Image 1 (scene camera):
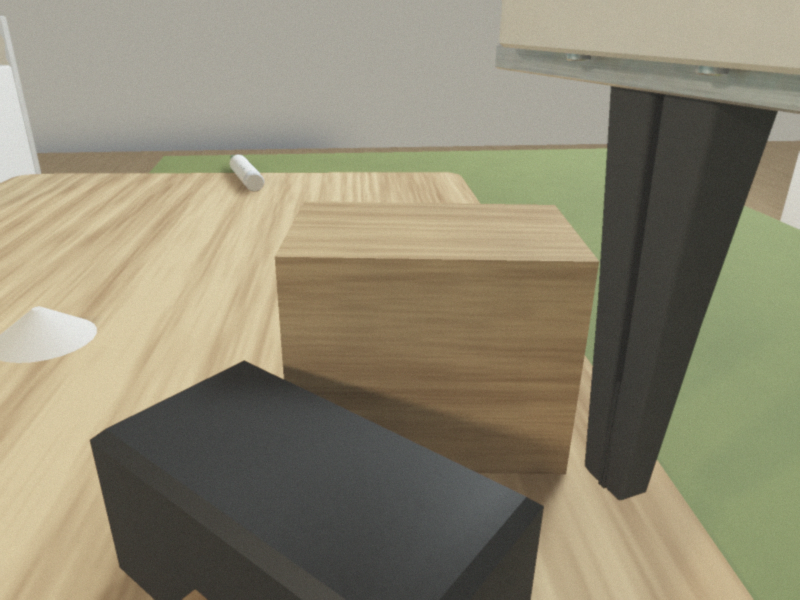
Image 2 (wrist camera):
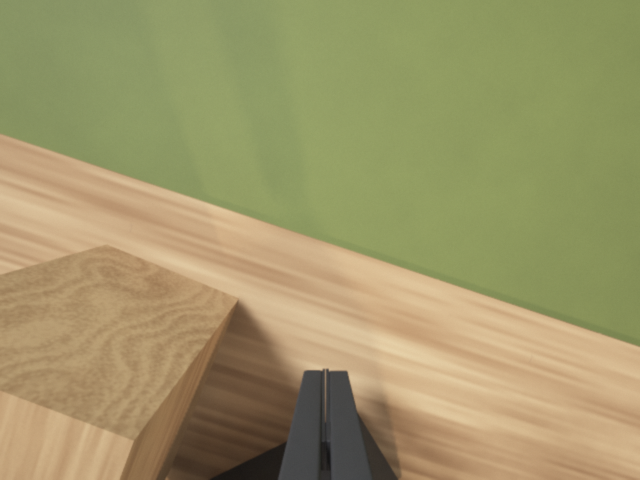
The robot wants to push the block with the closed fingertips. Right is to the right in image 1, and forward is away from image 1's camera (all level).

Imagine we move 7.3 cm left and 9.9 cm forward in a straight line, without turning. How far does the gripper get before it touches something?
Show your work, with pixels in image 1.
Path of the gripper's tip: (613, 482) to (355, 313)
Height above the table: 3.1 cm to 3.1 cm
After 3.7 cm, a finger hits the block at (520, 259).
Answer: About 3.7 cm
